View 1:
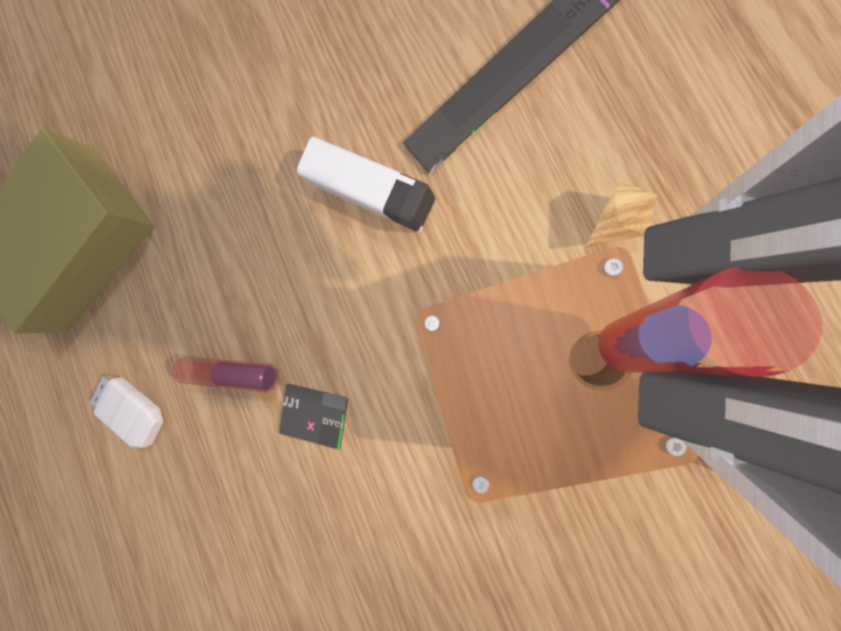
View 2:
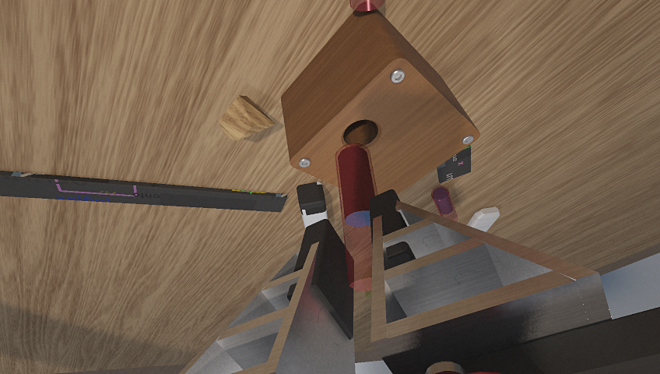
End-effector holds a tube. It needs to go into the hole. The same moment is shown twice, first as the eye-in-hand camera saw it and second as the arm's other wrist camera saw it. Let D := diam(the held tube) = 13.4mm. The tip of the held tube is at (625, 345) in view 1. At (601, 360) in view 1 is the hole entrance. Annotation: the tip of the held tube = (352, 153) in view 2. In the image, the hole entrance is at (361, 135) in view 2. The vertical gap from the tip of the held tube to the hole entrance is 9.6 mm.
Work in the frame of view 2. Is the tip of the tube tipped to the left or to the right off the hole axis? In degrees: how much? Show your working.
Tip at (352, 153)
30 mm back along its center line: (362, 223)
If it were straight, that would be at (372, 219)
The difference has a component of 11.2 px to the left
At about 3.06 px/mm, that's 11.2 / 3.06 = 3.7 mm
Its back end leans asin(3.7 / 30) = 7° that way, so its tip points to the right
Answer: Right, 7°

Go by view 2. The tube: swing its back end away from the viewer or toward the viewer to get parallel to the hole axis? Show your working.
Tip at (352, 153)
30 mm back along its center line: (362, 223)
If it were straight, that would be at (372, 219)
The difference has a component of 1.4 px away from the viewer
At about 1.5 px/mm, that's 1.4 / 1.5 = 0.9 mm
Its back end leans asin(0.9 / 30) = 2° that way, so its tip points toward the viewer
Answer: Toward

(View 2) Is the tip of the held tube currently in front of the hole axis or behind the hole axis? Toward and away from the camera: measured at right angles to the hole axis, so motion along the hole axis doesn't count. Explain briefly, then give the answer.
View 2: tip at (352, 153), hole at (361, 135)
View 1: tip at (625, 345), hole at (601, 360)
Let g be the gap along the axis, d the offset away from view 2's camera, and s the offset to the right in view 2
s ≈ -5.7 mm
In view 2 it looks 5.1 mm out along the axis: 0.72 g + 0.7 d + 0.02 s = 5.1
In view 1 it looks 3.5 mm out along the axis: 0.24 g - 0.95 d + 0.19 s = 3.5
Solving: g = 9.6 mm, d = -2.4 mm
Answer: In front
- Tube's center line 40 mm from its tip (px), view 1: (709, 328)
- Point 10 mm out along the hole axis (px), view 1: (610, 365)
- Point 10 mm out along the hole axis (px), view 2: (367, 153)
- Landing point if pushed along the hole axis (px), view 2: (346, 136)
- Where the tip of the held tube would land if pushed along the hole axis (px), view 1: (615, 343)

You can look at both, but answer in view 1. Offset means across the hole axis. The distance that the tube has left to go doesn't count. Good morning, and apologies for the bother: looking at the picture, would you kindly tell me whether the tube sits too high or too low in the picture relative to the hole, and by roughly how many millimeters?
Too high, by 5.0 mm

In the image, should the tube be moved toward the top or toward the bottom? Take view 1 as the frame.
Bottom
